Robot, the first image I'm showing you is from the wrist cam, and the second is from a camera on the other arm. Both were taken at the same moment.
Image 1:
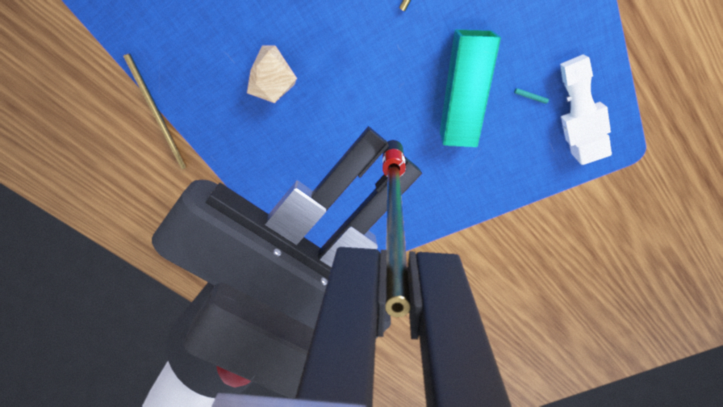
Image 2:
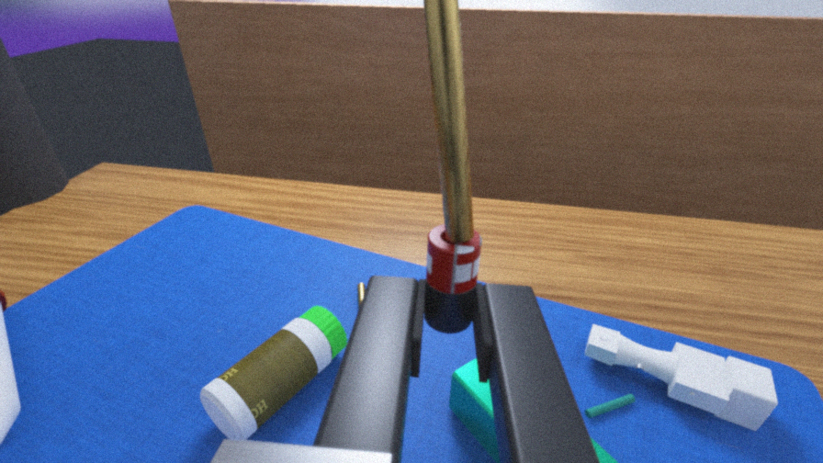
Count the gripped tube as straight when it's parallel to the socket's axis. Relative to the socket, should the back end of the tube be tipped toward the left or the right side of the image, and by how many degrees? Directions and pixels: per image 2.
Toward the right side, 9 degrees

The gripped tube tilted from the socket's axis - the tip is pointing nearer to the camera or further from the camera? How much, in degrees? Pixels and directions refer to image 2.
Nearer, 7°

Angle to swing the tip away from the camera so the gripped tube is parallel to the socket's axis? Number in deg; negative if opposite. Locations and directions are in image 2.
7

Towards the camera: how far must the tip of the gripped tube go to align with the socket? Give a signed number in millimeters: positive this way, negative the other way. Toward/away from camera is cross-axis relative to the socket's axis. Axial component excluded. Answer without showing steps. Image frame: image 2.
-1.2

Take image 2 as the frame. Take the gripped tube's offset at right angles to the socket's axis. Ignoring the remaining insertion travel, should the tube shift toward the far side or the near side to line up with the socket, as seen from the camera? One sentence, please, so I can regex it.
It should shift toward the far side.

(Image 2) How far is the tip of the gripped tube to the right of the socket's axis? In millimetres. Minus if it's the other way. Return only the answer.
1.1
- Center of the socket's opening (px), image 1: (393, 168)
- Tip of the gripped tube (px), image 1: (393, 172)
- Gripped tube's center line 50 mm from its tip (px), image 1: (394, 209)
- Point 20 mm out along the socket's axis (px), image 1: (394, 188)
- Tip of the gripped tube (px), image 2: (459, 235)
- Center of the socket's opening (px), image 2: (454, 236)
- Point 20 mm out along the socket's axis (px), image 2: (462, 150)
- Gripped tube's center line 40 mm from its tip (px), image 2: (443, 33)
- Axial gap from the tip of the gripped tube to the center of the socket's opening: 1.1 mm
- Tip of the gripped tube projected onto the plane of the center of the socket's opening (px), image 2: (459, 239)
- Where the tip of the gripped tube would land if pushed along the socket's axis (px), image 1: (393, 171)

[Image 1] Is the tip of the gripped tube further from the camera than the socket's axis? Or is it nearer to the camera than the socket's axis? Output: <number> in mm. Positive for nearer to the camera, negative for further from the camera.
-1.6

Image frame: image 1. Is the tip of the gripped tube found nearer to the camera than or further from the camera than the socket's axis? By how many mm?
Further, 1.6 mm
